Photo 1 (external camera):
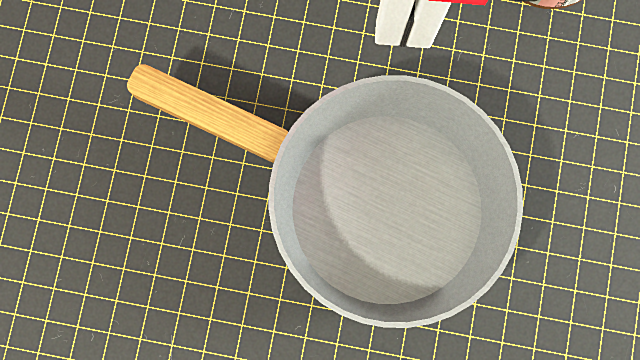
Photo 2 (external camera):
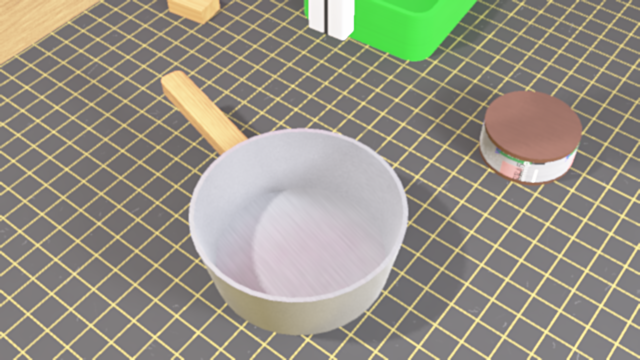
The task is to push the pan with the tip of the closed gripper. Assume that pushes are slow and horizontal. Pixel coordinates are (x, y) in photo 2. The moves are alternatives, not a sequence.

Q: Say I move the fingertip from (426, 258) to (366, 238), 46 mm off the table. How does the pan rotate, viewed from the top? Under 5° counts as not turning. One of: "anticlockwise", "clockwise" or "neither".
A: neither

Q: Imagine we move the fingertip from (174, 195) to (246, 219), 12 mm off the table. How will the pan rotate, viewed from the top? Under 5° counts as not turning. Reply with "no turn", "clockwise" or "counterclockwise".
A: no turn
